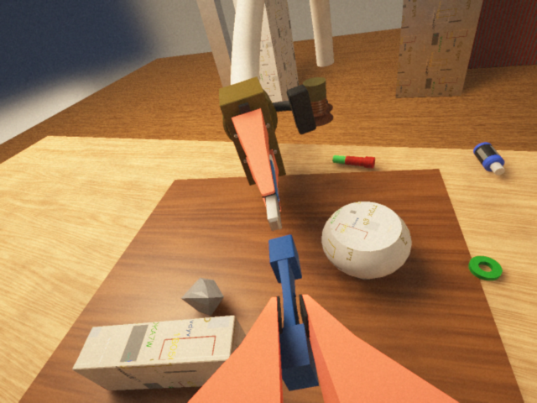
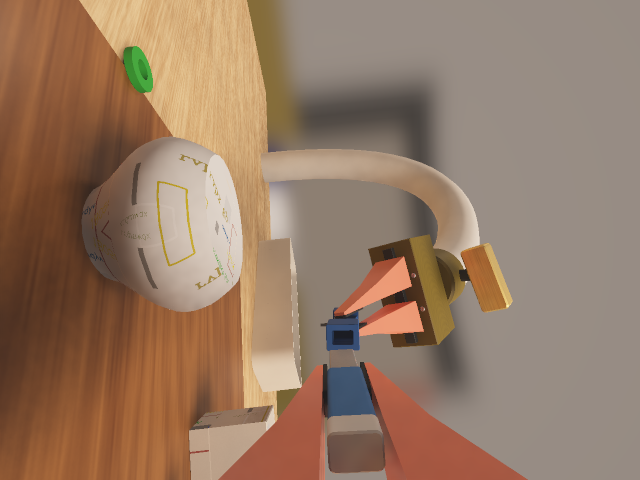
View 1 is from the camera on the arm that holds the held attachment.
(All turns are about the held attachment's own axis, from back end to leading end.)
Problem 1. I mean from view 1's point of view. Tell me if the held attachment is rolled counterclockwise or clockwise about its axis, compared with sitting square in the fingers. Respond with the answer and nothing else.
counterclockwise
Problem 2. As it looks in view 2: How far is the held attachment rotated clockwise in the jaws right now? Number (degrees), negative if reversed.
12
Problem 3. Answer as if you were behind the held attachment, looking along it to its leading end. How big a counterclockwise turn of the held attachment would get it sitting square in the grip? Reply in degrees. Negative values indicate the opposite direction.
-12
